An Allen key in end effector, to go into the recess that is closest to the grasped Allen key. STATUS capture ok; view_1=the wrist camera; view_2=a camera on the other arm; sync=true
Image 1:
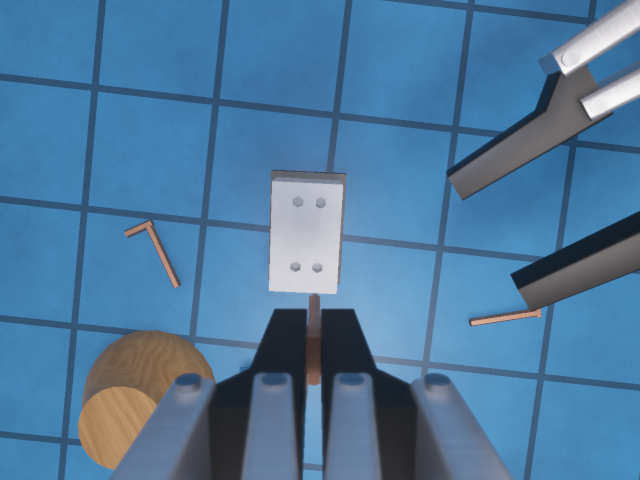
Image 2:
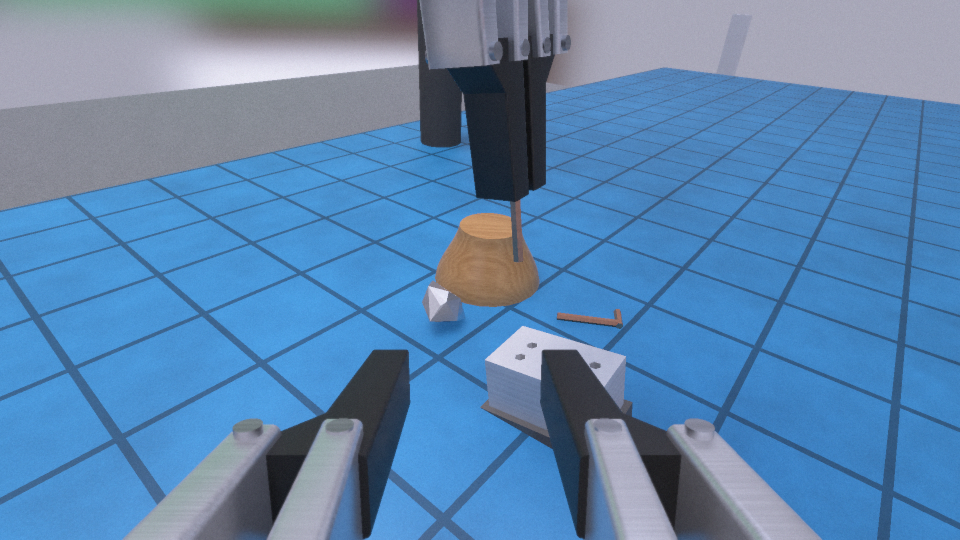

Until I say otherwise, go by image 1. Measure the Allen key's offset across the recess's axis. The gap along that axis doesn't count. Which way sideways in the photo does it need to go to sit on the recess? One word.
right
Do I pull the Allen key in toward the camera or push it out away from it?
Push it out away from the camera, 1 mm.
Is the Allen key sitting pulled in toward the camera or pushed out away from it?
Pulled in toward the camera, 1 mm.
